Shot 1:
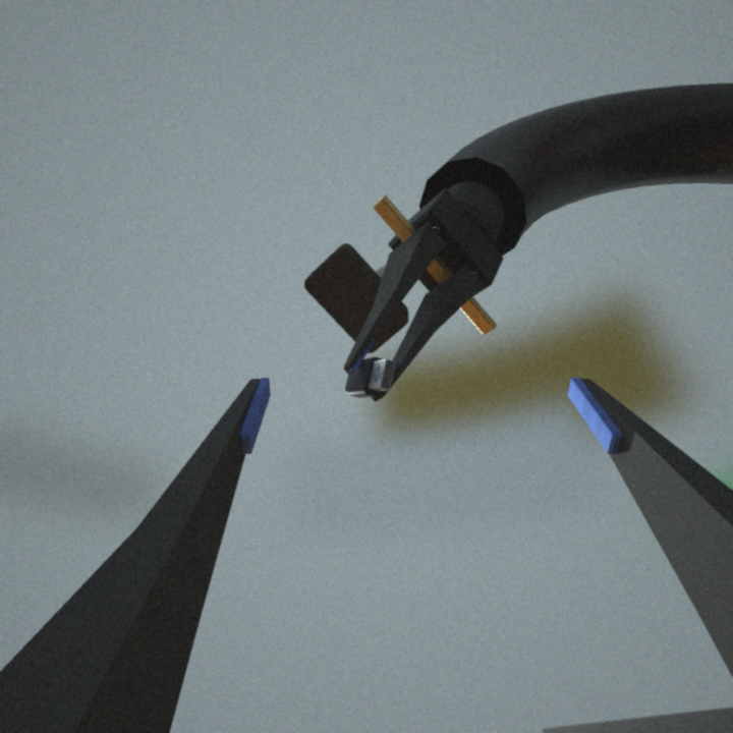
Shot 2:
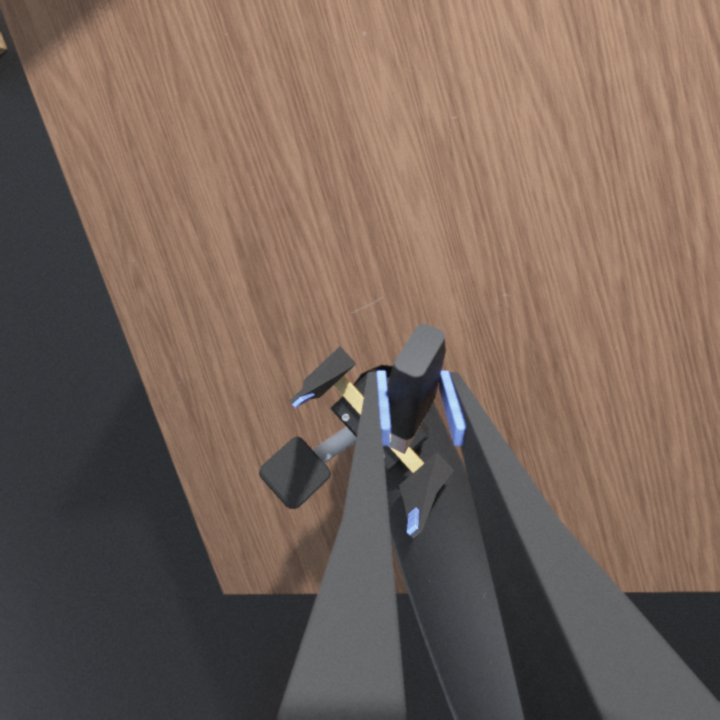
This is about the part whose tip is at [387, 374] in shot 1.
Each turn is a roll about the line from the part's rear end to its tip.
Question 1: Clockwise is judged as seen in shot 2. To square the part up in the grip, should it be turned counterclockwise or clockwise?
counterclockwise

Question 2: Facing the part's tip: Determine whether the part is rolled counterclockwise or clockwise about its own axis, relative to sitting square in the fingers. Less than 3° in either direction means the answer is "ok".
counterclockwise

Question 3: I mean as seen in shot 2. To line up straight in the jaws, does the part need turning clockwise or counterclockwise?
counterclockwise

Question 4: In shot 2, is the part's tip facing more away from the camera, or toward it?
away
